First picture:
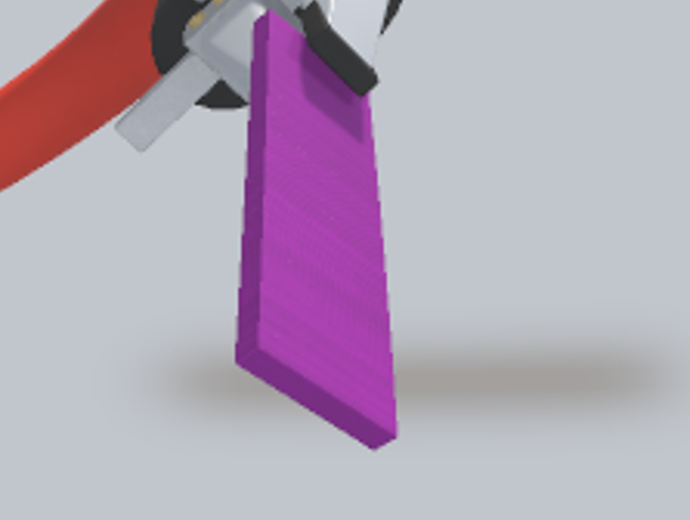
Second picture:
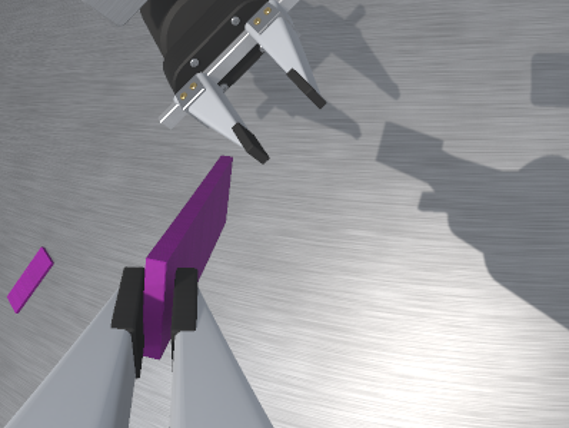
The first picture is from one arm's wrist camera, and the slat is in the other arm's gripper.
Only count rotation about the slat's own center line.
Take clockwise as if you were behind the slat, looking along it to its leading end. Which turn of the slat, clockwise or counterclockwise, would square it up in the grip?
Counterclockwise
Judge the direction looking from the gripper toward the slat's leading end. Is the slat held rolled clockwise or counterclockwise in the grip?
Clockwise
